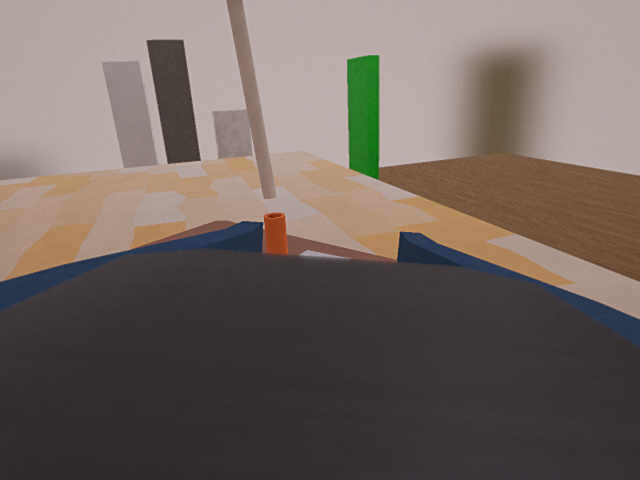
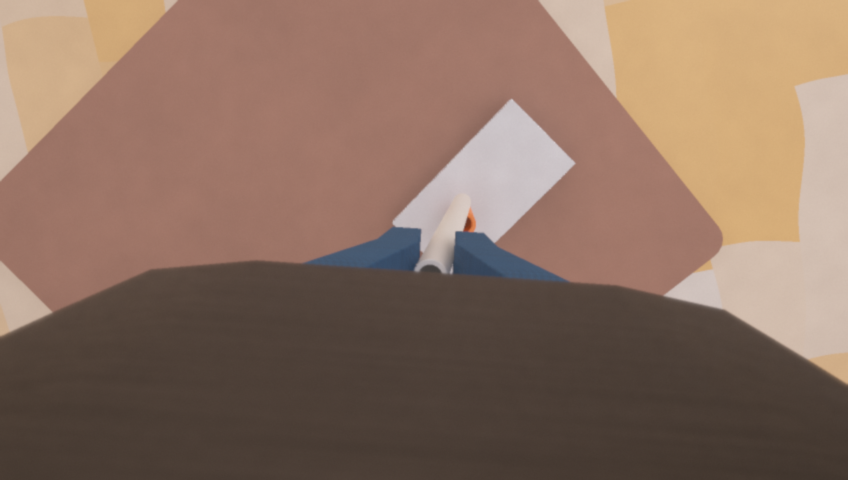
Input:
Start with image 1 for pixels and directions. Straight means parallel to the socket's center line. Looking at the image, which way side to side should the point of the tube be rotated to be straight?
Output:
Left

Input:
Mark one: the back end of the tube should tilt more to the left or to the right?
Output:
right

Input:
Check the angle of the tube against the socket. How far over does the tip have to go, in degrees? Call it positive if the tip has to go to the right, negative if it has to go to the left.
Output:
-5°

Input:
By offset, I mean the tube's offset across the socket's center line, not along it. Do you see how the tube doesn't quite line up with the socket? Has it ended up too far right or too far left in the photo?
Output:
It's ended up too far left.

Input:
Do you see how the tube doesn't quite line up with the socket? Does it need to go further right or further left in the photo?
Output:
It needs to go further right.

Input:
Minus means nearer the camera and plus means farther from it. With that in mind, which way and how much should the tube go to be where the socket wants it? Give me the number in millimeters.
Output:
-11 mm
